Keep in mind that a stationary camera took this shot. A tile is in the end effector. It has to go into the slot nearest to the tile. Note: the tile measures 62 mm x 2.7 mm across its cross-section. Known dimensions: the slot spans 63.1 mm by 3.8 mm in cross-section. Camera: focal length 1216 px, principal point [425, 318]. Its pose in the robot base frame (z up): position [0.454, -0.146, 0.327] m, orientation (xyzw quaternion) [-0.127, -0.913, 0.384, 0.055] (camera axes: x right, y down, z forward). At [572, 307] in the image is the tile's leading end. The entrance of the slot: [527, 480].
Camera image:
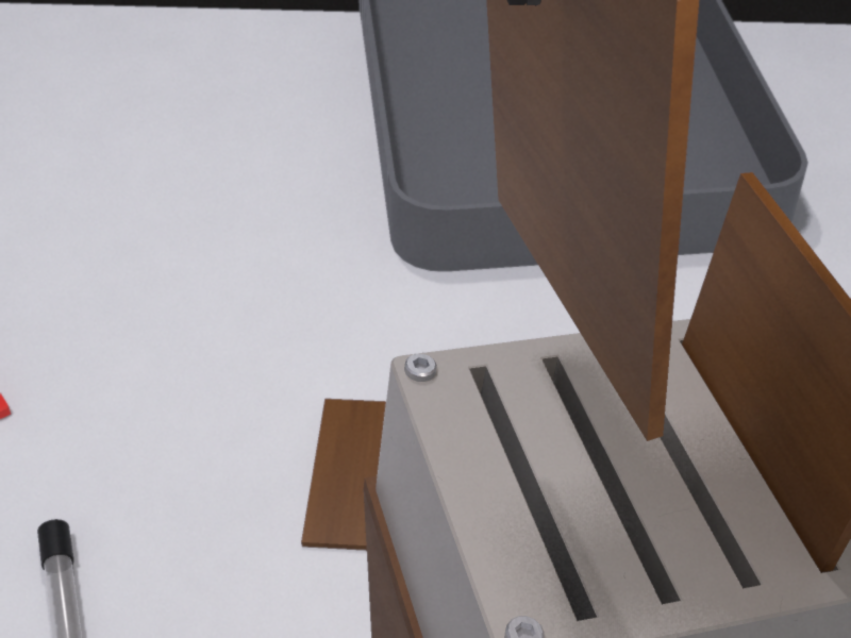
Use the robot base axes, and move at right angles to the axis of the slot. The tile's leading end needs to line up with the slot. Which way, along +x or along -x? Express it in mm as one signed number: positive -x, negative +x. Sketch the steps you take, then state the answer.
Move right ≈ -0.2 mm, along [-0.86, 0.51, -0.09]
Move farther from the camera ≈ -1.7 mm, along [-0.50, -0.86, -0.05]
x: -0.2 × -0.86 + -1.7 × -0.5 = 1.0 mm
Answer: -1.0
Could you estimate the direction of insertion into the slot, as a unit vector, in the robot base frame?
[0.11, 0.00, -0.99]
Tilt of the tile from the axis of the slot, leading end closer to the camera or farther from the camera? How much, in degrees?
6° farther
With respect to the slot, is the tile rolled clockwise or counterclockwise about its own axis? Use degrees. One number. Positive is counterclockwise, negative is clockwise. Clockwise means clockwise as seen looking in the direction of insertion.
3
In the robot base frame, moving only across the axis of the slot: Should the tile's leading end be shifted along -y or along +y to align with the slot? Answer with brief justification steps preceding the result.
Move right ≈ -0.2 mm, along [-0.86, 0.51, -0.09]
Move farther from the camera ≈ -1.7 mm, along [-0.50, -0.86, -0.05]
y: -0.2 × 0.51 + -1.7 × -0.86 = 1.4 mm
Answer: +y
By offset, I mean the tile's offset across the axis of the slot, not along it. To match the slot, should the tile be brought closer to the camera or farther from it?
Closer
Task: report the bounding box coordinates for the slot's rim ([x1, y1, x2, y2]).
[469, 365, 597, 620]
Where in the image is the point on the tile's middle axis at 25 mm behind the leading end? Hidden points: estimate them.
[572, 194]
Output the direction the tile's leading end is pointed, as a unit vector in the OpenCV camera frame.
[0.09, 0.69, 0.72]
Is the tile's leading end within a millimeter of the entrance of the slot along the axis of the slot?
No
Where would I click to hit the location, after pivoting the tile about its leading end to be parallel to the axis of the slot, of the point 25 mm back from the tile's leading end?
[602, 188]
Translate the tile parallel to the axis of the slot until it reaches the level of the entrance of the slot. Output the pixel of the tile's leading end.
[530, 474]
